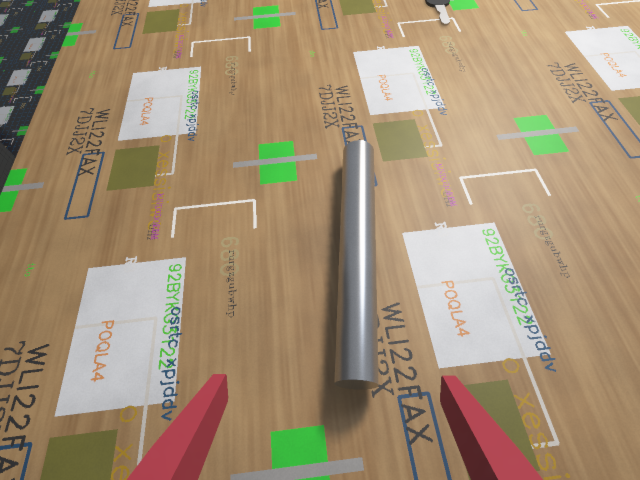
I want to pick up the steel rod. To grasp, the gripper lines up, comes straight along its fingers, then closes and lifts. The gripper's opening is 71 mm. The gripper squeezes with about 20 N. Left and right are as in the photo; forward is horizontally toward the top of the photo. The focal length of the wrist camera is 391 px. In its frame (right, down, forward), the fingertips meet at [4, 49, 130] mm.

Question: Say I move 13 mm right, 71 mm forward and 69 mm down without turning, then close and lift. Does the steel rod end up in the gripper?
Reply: Yes

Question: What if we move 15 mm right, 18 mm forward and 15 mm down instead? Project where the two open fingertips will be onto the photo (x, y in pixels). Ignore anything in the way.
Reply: [279, 347] and [462, 348]
